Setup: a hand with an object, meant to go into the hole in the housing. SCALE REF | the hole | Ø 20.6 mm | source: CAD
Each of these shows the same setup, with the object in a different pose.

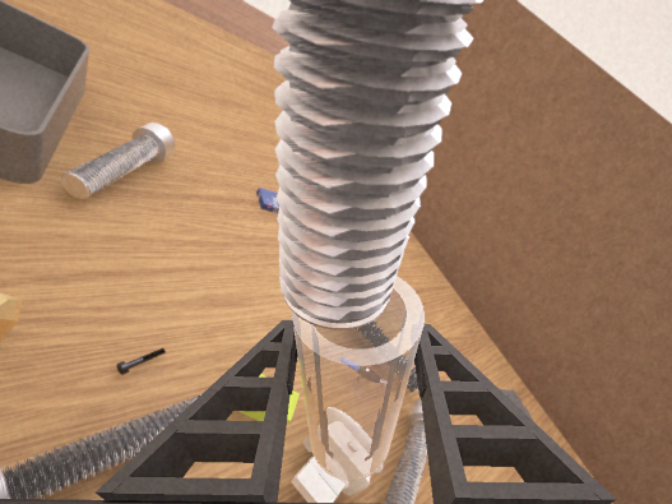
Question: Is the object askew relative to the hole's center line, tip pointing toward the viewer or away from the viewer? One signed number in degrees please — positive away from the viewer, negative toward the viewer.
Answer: +1
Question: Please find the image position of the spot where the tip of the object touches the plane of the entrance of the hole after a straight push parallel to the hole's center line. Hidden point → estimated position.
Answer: x=336, y=328

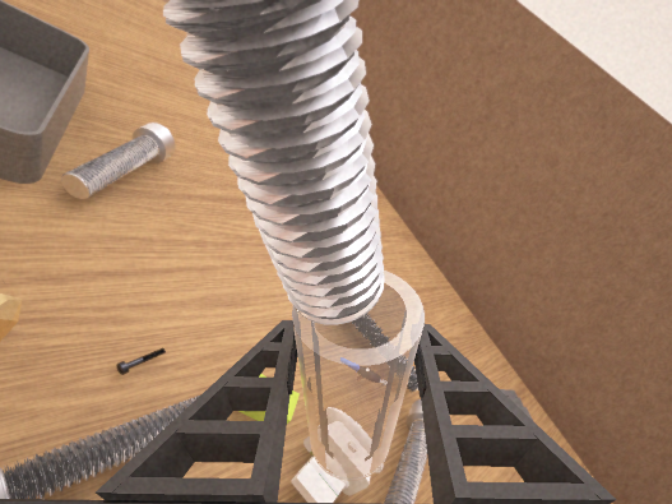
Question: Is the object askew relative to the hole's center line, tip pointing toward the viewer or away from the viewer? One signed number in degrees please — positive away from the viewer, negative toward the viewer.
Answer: +6
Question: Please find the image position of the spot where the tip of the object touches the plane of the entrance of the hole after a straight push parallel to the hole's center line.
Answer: x=337, y=304

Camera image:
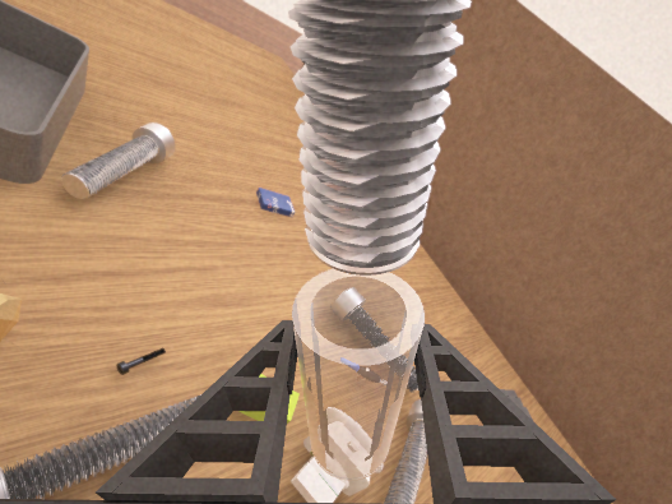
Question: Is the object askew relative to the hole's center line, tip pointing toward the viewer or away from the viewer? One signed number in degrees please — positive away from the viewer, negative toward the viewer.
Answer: 0
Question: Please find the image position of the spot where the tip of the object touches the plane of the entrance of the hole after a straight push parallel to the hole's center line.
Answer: x=358, y=309

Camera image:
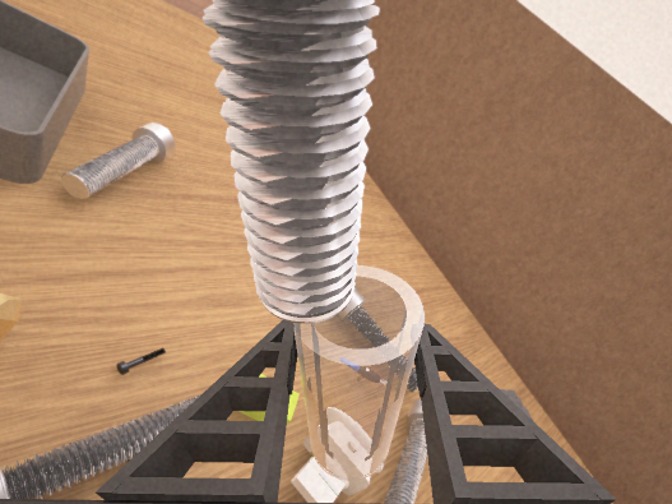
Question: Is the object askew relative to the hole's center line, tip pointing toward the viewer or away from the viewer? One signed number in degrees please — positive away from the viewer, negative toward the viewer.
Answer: 0
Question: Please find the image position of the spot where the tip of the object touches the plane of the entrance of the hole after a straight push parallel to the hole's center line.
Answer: x=308, y=304
